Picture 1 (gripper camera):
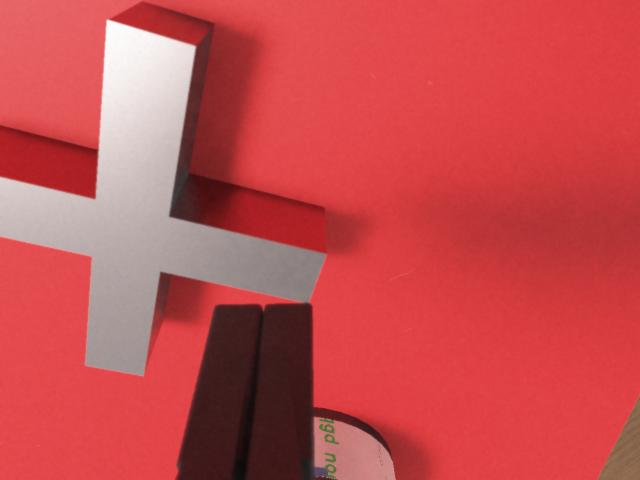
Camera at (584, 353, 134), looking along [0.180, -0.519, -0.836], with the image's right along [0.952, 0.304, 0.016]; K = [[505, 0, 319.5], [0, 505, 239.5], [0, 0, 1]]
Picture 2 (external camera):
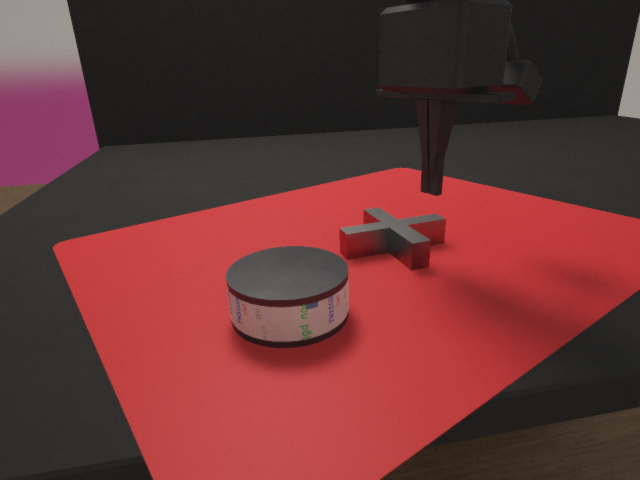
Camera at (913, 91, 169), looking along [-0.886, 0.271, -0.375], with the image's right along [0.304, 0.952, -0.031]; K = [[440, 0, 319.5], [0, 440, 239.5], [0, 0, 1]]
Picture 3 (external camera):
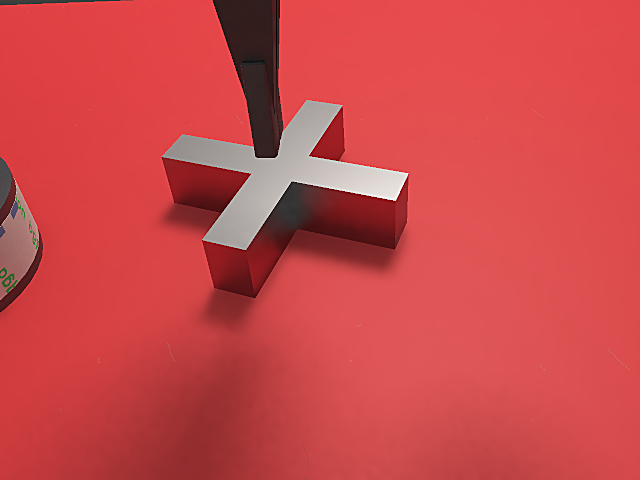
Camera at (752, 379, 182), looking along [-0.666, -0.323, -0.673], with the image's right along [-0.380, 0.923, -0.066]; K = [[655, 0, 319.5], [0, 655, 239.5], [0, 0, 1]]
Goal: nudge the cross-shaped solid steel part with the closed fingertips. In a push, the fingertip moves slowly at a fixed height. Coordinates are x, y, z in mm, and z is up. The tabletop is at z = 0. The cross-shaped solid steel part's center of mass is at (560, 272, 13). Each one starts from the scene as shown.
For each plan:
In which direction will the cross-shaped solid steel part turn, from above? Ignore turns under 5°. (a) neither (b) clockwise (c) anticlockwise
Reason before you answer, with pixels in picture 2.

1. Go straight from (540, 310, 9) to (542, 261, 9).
Center of mass: (393, 235)
Path: (418, 227) to (375, 234)
Looking along the push, its line passes 19 mm right of the center of mass.
Pushing on the right turns it counterclockwise.
Answer: c

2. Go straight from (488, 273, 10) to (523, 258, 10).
Center of mass: (393, 235)
Path: (365, 215) to (364, 227)
Looking along the push, its line passes 28 mm right of the center of mass.
Pushing on the right turns it counterclockwise.
Answer: c

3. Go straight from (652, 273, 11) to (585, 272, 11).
Center of mass: (393, 235)
Path: (448, 277) to (406, 246)
The line of the push goes through the center of mass.
That leaves almost no lever to turn it.
Answer: a

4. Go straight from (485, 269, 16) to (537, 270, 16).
Center of mass: (393, 235)
Path: (360, 210) to (381, 224)
Looking along the push, its line passes 1 mm right of the center of mass.
That leaves almost no lever to turn it.
Answer: a

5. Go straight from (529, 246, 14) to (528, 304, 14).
Center of mass: (393, 235)
Path: (356, 227) to (407, 219)
Looking along the push, its line passes 31 mm left of the center of mass.
Pushing on the left turns it clockwise.
Answer: b

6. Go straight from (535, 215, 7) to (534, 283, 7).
Center of mass: (393, 235)
Path: (328, 240) to (391, 230)
Looking along the push, its line passes 27 mm left of the center of mass.
Pushing on the left turns it clockwise.
Answer: b
